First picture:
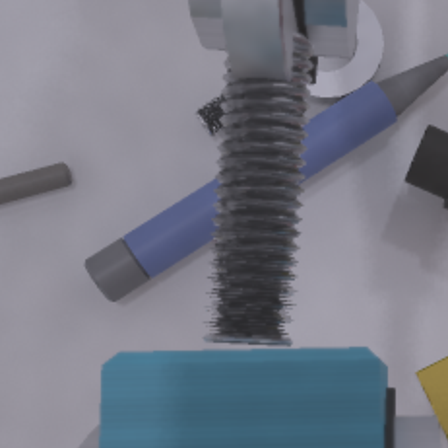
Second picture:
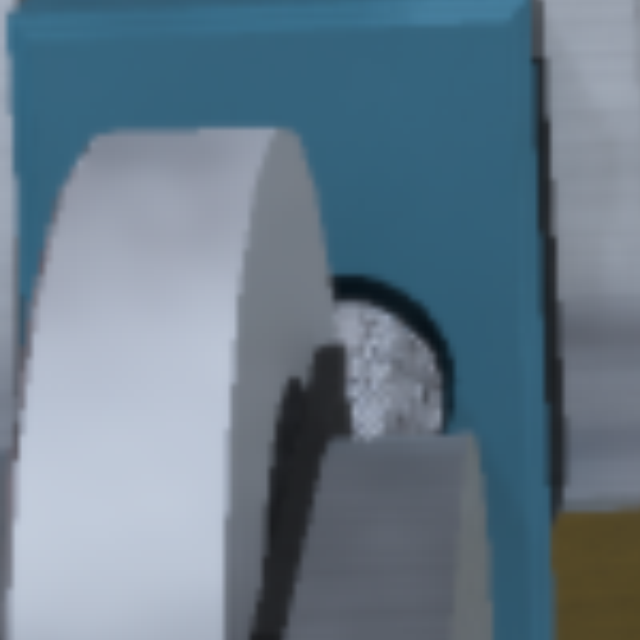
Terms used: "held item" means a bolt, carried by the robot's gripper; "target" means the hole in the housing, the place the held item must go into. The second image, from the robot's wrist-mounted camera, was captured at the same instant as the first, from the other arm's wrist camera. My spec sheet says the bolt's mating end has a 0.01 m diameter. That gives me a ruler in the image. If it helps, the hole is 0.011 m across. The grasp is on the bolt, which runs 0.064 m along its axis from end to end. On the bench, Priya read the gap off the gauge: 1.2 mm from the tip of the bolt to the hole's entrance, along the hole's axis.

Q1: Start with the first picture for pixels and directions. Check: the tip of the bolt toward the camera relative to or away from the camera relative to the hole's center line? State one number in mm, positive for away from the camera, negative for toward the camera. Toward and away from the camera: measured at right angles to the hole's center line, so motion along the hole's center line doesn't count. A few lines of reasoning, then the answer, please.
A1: The first picture: tip at (248, 344), hole at (247, 355)
The second picture: tip at (340, 401), hole at (340, 387)
Let g be the gap along the axis, d the offset away from the first picture's camera, and s the offset to the right in the first picture
s ≈ 0.1 mm
In the first picture it looks 1.2 mm out along the axis: 1.0 g - 0.03 d = 1.2
In the second picture it looks 0.6 mm out along the axis: 0.23 g + 0.93 d + 0.27 s = 0.6
Solving: g = 1.2 mm, d = 0.3 mm
Answer: 0.3
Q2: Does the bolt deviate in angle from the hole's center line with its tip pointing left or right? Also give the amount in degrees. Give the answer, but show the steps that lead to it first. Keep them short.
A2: Tip at (248, 344)
30 mm back along its center line: (268, 75)
If it were straight, that would be at (250, 78)
The difference has a component of 17.8 px right
At about 9.01 px/mm, that's 17.8 / 9.01 = 2.0 mm
Its back end leans asin(2.0 / 30) = 4° that way, so its tip points left
Answer: Left, 4°
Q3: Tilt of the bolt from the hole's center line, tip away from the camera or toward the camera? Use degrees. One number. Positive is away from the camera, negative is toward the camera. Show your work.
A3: Tip at (248, 344)
30 mm back along its center line: (268, 75)
If it were straight, that would be at (250, 78)
The difference has a component of 4.1 px toward the camera
At about 2.84 px/mm, that's 4.1 / 2.84 = 1.4 mm
Its back end leans asin(1.4 / 30) = 3° that way, so its tip points away from the camera
Answer: 3
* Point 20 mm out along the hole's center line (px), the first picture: (248, 174)
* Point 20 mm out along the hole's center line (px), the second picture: (331, 500)
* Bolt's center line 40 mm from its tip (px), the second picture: (231, 637)
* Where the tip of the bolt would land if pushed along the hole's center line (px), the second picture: (340, 395)
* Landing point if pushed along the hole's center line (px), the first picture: (247, 355)
